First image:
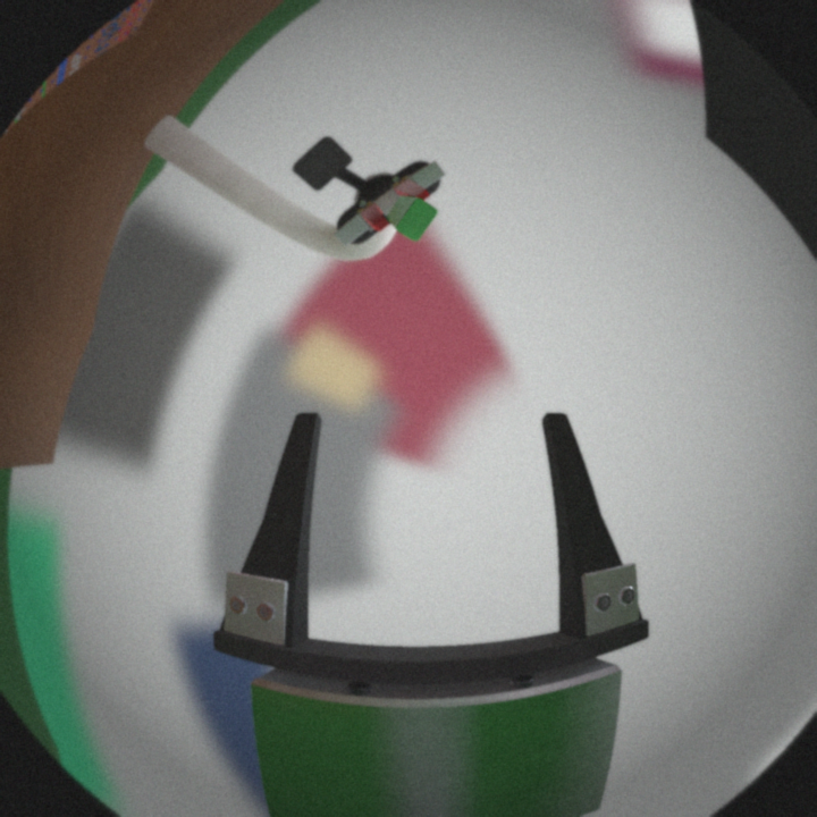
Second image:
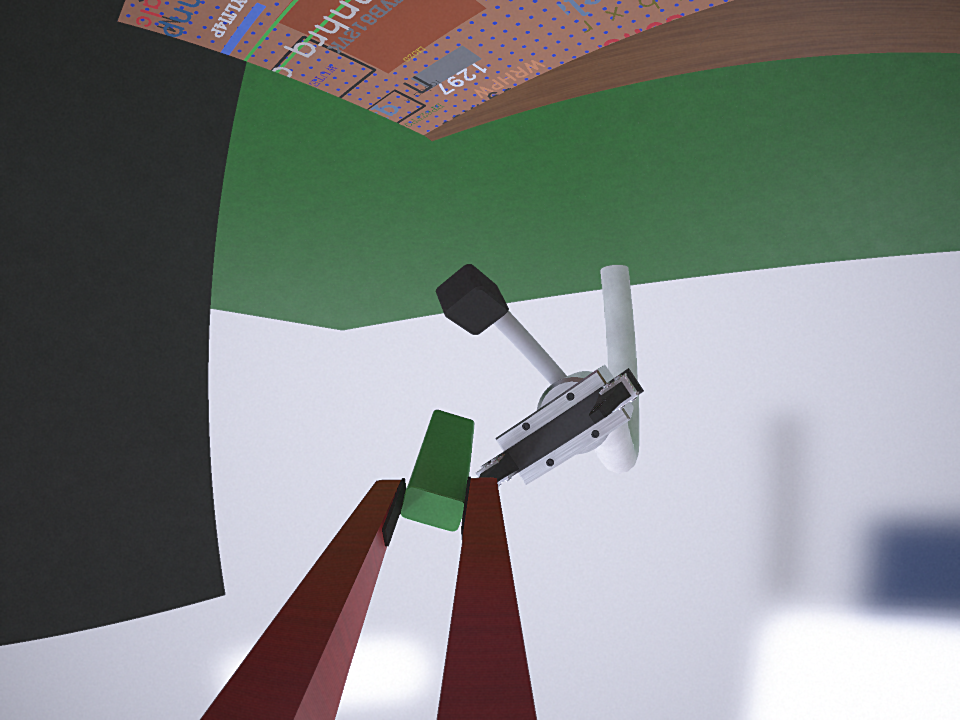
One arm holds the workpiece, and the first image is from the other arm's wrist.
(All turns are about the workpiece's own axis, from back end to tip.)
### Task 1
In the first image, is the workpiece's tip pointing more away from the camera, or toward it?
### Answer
Toward
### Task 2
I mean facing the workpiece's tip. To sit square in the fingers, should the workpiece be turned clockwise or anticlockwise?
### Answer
Clockwise
